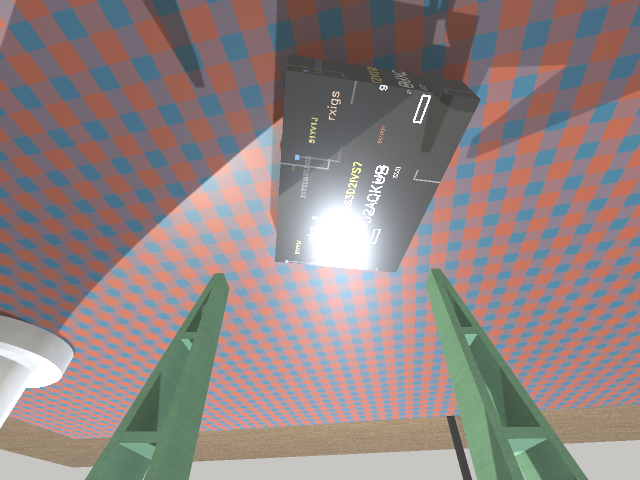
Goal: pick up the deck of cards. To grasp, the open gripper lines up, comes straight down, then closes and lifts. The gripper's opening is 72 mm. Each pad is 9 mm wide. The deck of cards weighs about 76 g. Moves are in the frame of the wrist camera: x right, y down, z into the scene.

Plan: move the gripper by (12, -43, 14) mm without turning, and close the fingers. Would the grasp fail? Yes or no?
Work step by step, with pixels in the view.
Open fingertips: (266, 169) and (446, 164)
Their height above the table: 10 mm
Way in: clear.
The fingers overlap it by 8 mm from their tips.
Width at the pads: 64 mm
Once gripped, the pads press on it about 10° from head-on.
Weight: about 76 g
Center of mass: (353, 185), 10 mm horizontally from the middle of where it's gripped
The pads can hold that.
Answer: No
